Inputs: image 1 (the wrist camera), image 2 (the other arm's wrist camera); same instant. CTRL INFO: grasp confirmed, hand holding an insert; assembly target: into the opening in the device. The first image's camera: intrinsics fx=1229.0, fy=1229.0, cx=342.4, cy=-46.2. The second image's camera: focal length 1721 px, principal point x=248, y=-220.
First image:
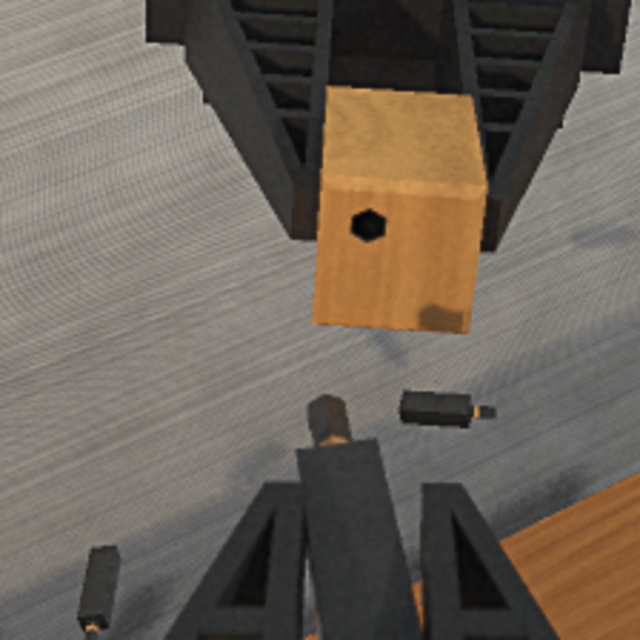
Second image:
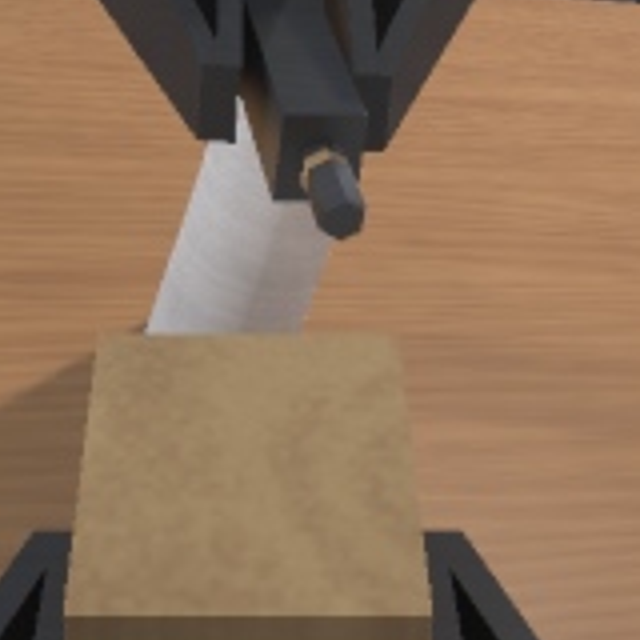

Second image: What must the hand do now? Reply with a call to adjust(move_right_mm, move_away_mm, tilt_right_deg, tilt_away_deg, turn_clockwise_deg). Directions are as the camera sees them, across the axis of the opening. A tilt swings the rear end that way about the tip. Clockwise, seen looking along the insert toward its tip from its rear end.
adjust(-3.9, -5.1, 9, 1, 7)
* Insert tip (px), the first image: x=325, y=408
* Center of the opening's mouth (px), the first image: x=368, y=226
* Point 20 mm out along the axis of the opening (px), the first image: x=368, y=326
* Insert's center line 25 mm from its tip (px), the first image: x=362, y=607
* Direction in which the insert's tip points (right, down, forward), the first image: [-0.14, -0.36, 0.92]
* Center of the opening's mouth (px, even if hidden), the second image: x=305, y=394
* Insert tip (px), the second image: x=343, y=221
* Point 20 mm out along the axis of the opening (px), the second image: x=297, y=229
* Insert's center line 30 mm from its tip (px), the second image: x=282, y=55
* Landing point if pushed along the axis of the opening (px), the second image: x=363, y=447
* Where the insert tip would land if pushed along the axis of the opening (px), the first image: x=332, y=255
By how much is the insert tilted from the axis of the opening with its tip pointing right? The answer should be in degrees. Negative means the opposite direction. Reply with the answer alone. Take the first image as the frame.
-9
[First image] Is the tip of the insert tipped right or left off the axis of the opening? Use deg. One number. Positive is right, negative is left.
-9
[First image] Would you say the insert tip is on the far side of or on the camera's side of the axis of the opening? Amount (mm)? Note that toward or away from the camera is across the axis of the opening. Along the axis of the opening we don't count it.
Far side, 4.6 mm
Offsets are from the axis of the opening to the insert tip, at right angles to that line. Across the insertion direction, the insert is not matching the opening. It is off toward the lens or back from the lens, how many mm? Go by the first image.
Back from the lens, 4.6 mm.
